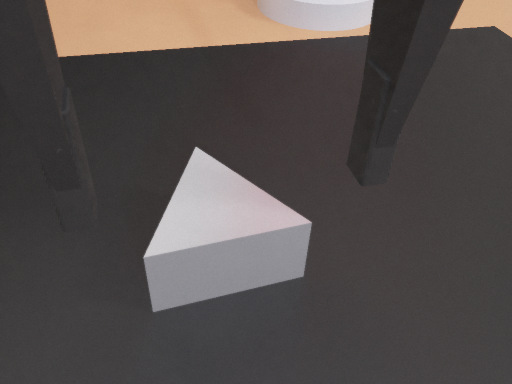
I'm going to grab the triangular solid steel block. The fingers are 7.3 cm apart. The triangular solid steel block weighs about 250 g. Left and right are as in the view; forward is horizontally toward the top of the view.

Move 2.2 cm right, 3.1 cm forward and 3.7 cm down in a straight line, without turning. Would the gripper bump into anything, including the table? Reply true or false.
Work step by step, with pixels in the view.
Path of the gripper's tip: [232, 193] to [293, 215]
Height above the table: 4.1 cm to 0.3 cm
After 3.0 cm, a finger hits the triangular solid steel block at [160, 222].
Answer: true
